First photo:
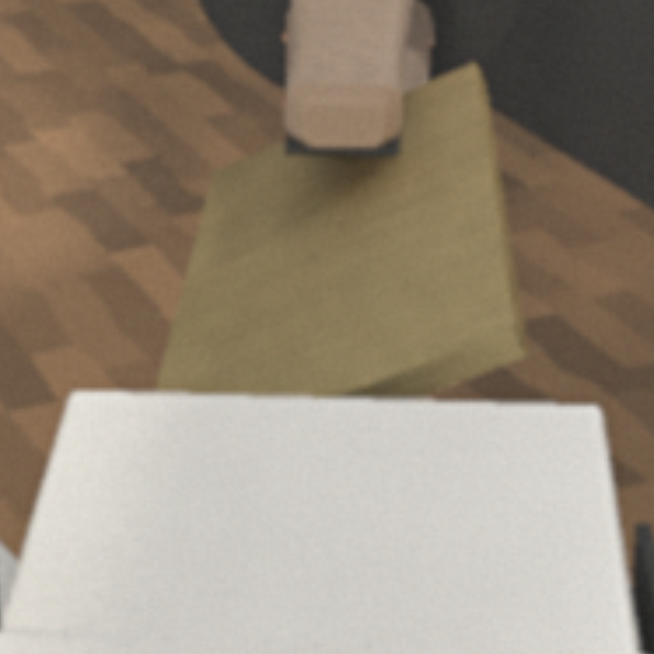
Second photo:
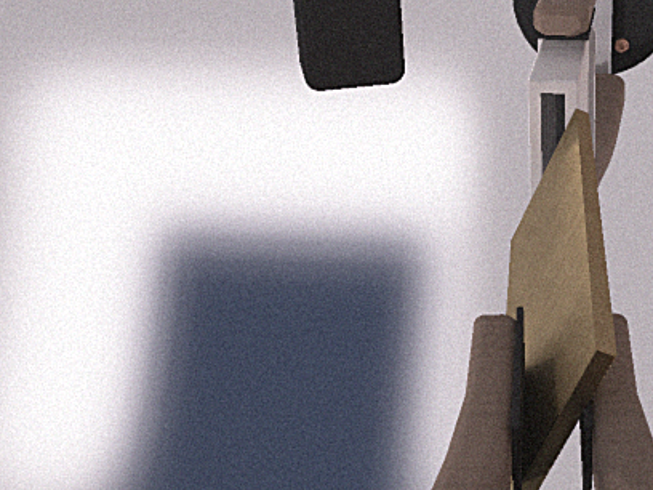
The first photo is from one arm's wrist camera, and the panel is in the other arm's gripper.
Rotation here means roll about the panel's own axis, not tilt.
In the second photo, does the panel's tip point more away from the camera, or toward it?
away
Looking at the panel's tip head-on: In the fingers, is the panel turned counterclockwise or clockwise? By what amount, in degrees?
24° counterclockwise
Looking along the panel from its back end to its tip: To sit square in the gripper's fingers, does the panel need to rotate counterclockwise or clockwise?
counterclockwise
